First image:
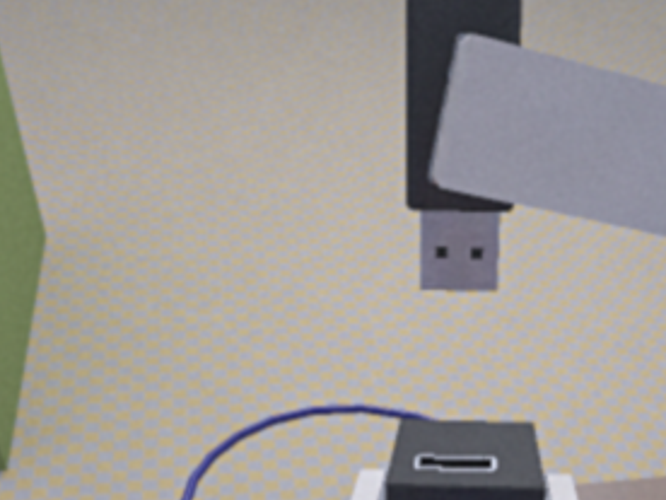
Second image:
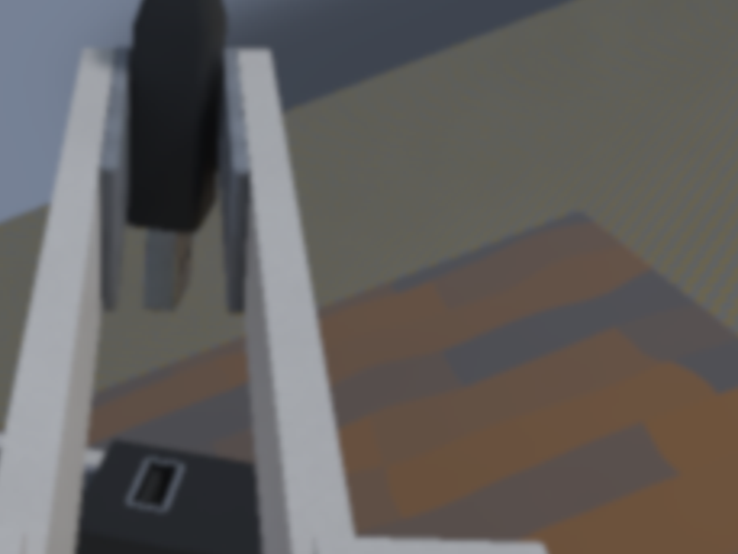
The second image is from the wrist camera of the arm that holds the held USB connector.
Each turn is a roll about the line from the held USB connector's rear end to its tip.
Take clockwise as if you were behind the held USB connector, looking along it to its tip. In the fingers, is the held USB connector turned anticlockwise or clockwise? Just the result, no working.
Clockwise
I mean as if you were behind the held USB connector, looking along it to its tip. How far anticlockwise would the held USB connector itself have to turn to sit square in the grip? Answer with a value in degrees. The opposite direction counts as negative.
11.4
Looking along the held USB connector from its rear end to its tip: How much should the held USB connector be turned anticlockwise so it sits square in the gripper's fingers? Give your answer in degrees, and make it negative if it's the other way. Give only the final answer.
11.4
